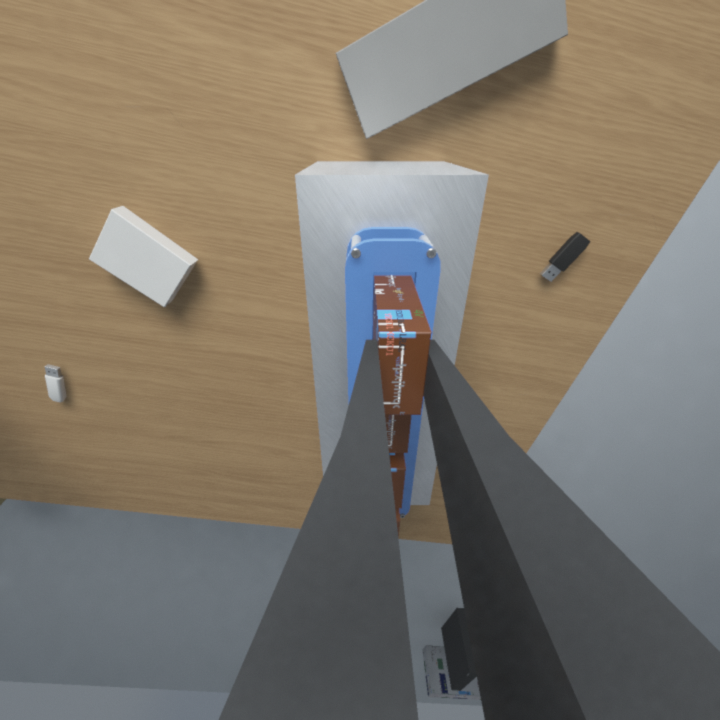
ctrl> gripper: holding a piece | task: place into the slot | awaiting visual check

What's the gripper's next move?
It's lined up and straight, so slide it straight in.
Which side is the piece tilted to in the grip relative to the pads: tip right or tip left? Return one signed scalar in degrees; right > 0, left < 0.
0.0
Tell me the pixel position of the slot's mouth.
[392, 310]
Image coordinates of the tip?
[390, 310]
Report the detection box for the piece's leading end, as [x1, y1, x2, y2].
[373, 275, 410, 342]
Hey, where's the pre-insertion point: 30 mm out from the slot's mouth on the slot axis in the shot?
[398, 339]
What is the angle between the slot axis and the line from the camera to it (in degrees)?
25.7°
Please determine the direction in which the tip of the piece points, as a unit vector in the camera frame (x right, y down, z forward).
[0.00, -0.54, 0.84]
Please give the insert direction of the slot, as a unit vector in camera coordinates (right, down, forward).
[0.00, -0.54, 0.84]
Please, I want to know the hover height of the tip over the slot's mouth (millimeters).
1.1 mm
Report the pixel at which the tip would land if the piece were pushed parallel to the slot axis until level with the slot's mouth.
[390, 309]
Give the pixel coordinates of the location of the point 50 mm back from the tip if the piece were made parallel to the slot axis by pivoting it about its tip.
[400, 365]
